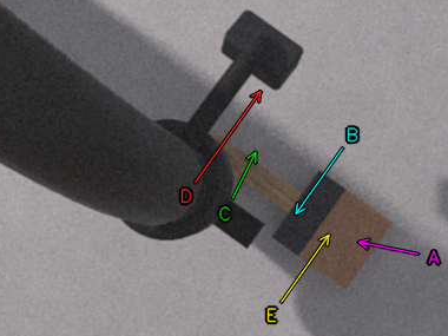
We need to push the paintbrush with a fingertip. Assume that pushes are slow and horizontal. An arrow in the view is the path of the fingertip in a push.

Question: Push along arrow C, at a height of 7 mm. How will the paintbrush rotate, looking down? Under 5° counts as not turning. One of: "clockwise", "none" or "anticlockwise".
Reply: clockwise
